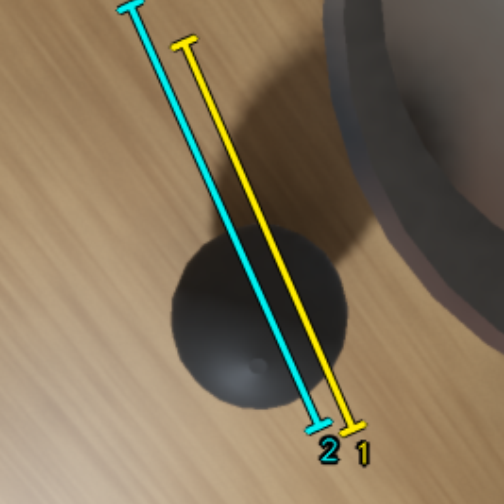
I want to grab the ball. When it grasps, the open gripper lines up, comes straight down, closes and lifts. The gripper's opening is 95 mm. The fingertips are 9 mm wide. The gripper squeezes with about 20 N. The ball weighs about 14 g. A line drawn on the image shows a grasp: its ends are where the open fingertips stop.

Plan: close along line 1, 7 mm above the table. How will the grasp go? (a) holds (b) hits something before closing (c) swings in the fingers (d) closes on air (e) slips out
a
